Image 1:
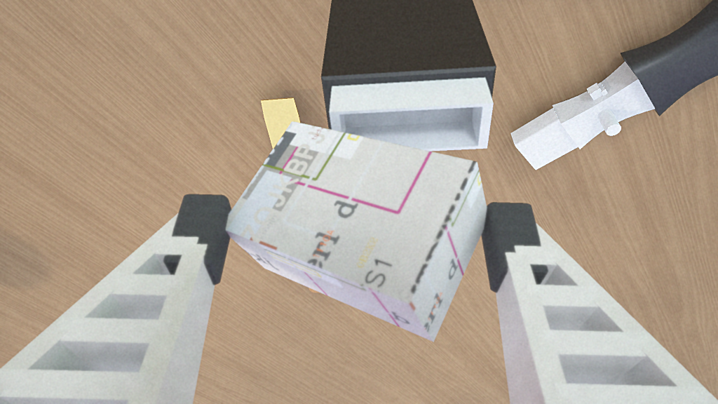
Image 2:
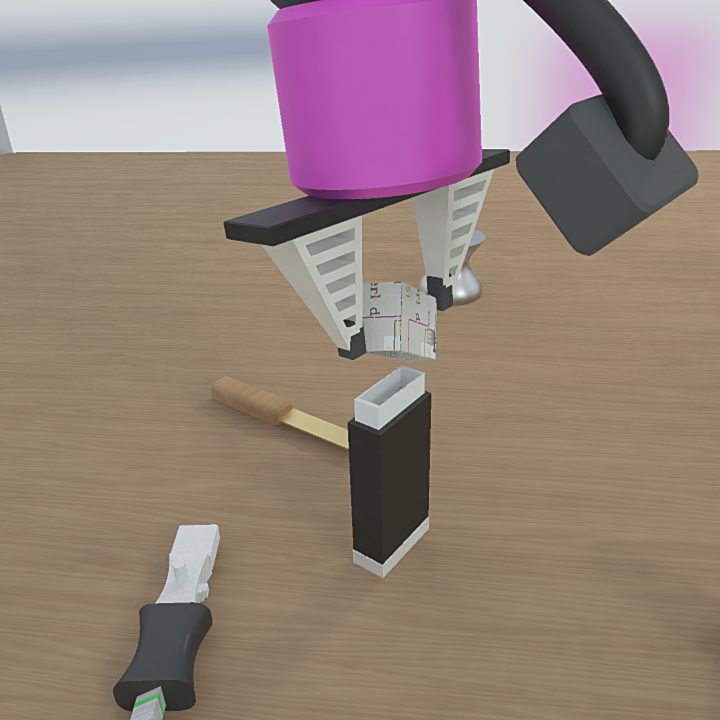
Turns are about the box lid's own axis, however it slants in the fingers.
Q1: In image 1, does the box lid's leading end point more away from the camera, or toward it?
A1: Away

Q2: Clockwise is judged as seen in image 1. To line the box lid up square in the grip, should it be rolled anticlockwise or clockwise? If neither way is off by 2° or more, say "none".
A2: Clockwise

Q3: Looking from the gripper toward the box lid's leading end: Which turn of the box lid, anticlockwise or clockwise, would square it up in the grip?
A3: Clockwise
